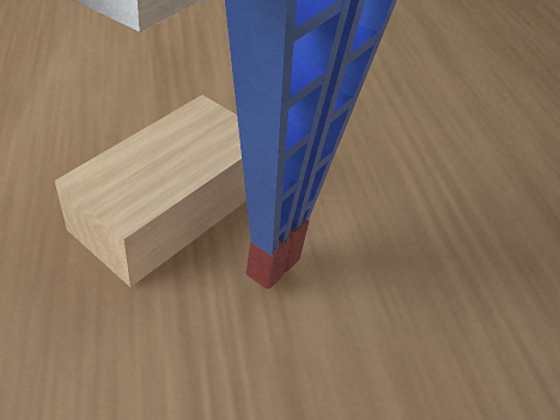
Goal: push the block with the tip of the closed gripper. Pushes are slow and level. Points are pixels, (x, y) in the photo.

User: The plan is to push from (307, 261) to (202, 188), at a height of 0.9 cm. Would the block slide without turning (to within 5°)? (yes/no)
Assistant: no
